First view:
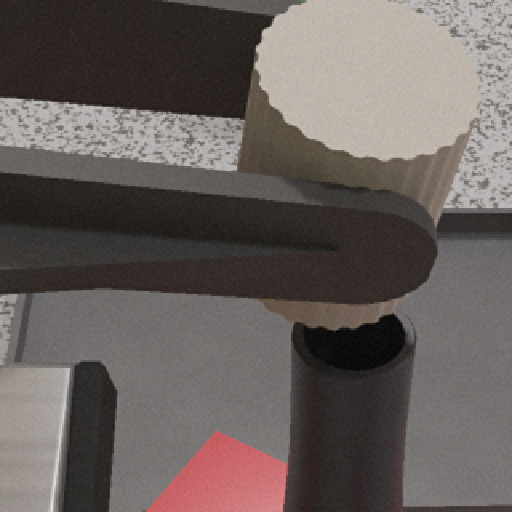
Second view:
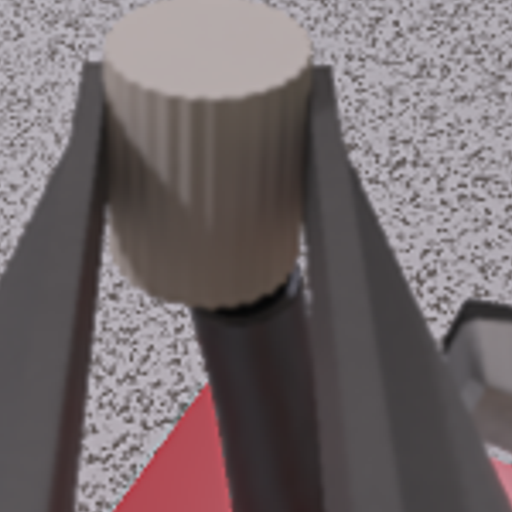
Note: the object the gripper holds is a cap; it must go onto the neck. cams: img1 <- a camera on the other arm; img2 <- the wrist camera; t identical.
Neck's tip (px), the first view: (354, 333)
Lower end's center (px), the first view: (323, 249)
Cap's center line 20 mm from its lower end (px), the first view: (364, 94)
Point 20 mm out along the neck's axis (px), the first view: (364, 167)
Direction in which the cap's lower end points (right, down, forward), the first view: [-0.18, 0.53, 0.83]
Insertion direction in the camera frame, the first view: [-0.04, 0.68, 0.73]
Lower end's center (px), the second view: (204, 246)
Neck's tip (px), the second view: (242, 280)
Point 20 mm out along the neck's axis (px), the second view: (208, 133)
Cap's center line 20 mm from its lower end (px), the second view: (207, 67)
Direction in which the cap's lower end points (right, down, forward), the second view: [0.01, 0.83, 0.55]
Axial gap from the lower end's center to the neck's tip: 8.7 mm
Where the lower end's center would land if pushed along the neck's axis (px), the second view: (219, 306)
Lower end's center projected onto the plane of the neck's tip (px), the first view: (321, 316)
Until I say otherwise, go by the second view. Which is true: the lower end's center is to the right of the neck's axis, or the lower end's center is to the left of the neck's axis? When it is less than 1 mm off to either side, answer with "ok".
Left
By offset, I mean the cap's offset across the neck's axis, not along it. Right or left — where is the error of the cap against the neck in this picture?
Left
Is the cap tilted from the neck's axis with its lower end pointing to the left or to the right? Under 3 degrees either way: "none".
Left
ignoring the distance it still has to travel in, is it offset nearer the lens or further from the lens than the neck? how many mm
nearer the lens, 2.7 mm
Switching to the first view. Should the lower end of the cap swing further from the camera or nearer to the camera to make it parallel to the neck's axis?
Nearer
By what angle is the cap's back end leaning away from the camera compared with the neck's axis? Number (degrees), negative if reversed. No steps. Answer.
-10
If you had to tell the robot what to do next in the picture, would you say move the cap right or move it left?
I'd say move it right.
